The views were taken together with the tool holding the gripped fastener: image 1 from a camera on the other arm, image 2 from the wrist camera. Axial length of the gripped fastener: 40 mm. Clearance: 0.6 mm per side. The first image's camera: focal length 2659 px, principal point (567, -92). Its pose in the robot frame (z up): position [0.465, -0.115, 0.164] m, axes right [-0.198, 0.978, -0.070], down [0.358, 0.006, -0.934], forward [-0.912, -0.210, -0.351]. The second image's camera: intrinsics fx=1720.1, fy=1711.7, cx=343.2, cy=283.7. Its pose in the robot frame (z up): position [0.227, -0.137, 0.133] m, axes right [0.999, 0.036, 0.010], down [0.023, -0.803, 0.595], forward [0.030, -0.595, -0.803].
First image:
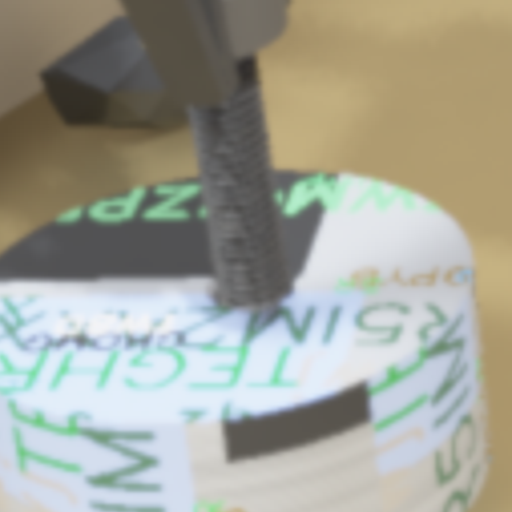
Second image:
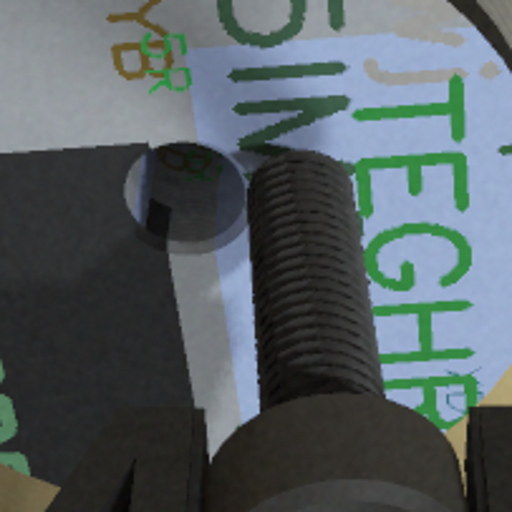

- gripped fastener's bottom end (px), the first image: (255, 293)
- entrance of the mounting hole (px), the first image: (253, 286)
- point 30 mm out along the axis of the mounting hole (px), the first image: (221, 37)
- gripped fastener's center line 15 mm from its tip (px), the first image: (236, 172)
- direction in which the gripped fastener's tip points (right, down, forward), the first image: [0.08, 0.91, 0.42]
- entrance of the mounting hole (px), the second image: (184, 198)
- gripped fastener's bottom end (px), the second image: (299, 192)
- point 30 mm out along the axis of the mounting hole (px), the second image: (153, 465)
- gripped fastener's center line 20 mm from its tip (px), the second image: (318, 364)
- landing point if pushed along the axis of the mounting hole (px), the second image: (299, 162)
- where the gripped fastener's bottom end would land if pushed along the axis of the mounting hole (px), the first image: (259, 326)
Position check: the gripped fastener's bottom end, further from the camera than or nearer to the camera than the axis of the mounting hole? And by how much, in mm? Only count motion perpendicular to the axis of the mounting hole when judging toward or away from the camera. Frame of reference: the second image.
4.0 mm nearer
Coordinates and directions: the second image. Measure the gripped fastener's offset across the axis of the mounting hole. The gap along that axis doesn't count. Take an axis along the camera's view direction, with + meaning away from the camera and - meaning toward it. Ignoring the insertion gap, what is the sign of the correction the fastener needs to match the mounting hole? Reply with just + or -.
+
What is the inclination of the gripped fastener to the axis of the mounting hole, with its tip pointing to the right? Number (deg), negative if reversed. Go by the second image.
-4
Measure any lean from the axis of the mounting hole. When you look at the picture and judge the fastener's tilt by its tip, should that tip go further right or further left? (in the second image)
The tip should go further right.
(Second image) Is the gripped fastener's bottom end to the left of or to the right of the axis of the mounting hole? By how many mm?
8.5 mm right
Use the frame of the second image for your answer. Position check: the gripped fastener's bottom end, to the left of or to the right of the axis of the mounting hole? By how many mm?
8.5 mm right
